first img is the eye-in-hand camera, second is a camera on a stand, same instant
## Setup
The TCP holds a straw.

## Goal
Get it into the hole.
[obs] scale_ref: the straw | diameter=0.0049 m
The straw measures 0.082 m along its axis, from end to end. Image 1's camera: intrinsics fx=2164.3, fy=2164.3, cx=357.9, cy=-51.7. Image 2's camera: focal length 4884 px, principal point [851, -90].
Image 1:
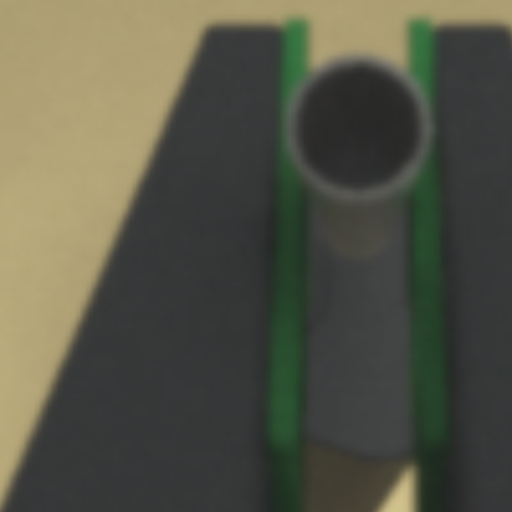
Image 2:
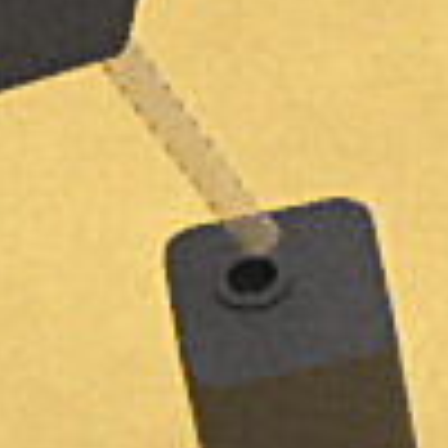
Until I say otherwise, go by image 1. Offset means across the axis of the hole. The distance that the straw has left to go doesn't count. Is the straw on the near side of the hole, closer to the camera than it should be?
No
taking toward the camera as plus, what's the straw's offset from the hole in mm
-2.0 mm
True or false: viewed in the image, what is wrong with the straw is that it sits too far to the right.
True
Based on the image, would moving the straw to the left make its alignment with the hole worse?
No
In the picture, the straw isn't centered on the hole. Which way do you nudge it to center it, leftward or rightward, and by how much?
Leftward, 4.9 mm
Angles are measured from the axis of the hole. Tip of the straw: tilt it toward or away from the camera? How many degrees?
Toward, 19°
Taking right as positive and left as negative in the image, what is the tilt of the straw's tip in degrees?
2°
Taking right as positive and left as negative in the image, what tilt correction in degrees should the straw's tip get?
-2°
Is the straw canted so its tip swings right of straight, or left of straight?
Right
